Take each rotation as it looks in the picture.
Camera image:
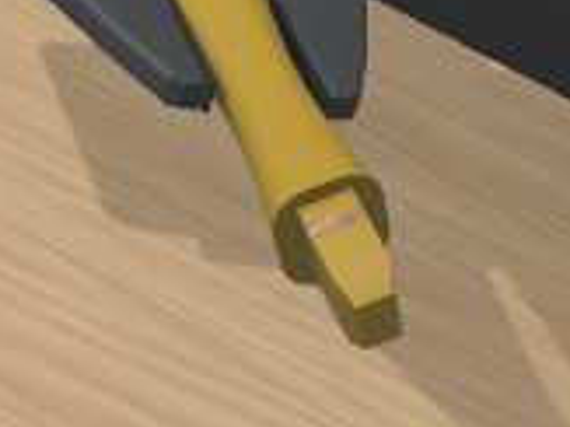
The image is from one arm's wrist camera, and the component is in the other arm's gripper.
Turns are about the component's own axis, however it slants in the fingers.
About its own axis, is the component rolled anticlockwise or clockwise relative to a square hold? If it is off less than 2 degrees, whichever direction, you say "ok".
Anticlockwise
